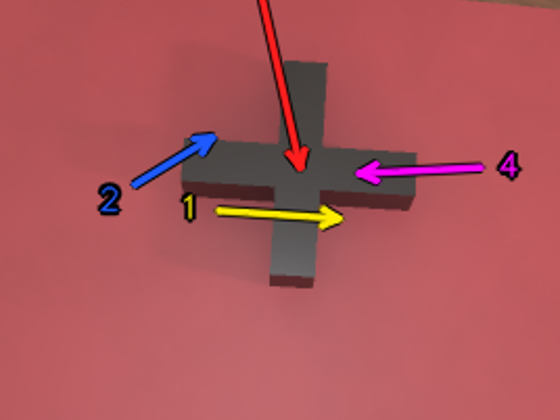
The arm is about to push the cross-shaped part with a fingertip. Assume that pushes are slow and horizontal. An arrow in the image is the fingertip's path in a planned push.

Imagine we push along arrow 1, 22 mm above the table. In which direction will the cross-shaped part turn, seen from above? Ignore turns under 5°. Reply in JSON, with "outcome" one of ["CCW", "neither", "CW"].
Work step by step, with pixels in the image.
The push goes from (218, 210) to (339, 218).
In the image, it goes mostly right.
The center of mass is at (298, 175).
The push's line passes below the center of mass.
Pushing right, below the center of mass, turns it counterclockwise.
Answer: {"outcome": "CCW"}
